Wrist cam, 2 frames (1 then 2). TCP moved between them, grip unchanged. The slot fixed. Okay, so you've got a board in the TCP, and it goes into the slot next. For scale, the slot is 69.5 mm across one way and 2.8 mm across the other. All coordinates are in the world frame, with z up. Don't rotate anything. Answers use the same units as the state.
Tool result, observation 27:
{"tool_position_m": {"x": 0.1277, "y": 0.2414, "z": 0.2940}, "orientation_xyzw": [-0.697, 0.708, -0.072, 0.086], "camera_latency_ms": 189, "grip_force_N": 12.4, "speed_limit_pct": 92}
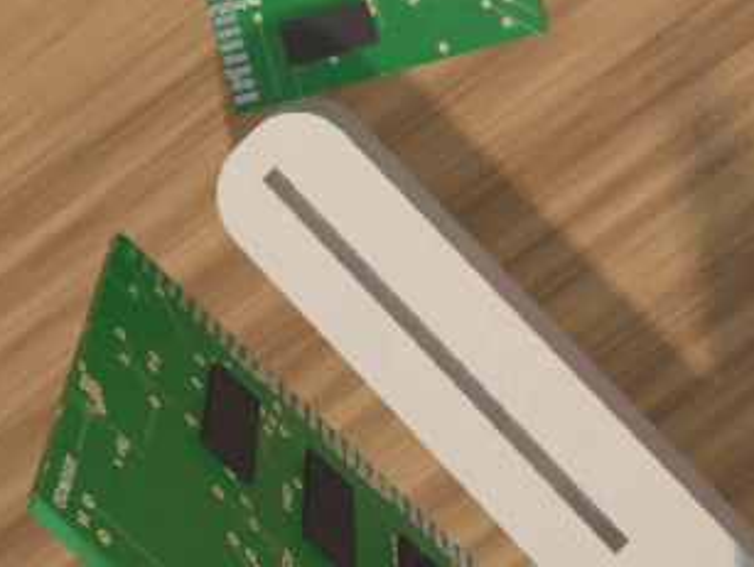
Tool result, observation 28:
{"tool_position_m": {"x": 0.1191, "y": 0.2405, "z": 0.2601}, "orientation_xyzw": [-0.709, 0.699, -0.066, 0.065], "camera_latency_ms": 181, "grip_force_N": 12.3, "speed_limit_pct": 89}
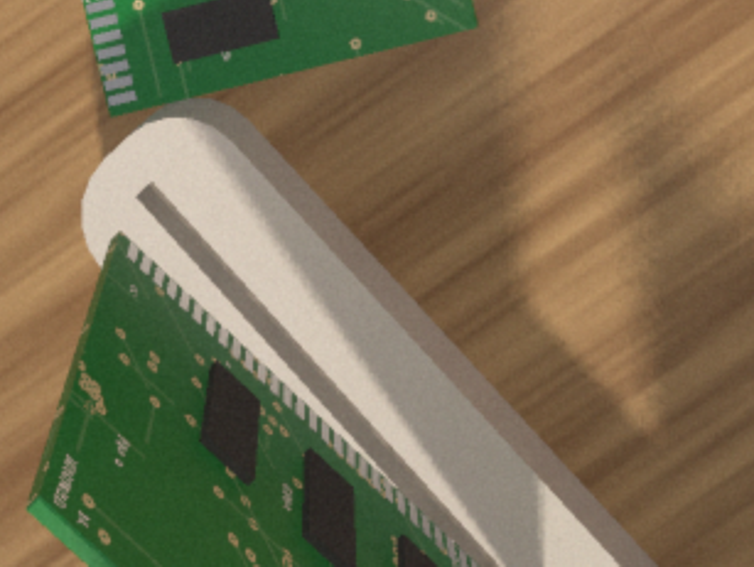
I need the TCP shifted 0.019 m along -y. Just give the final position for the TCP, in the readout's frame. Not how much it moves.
{"x": 0.1191, "y": 0.2215, "z": 0.2601}
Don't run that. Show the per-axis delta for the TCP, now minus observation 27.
{"x": -0.0086, "y": -0.0009, "z": -0.0339}
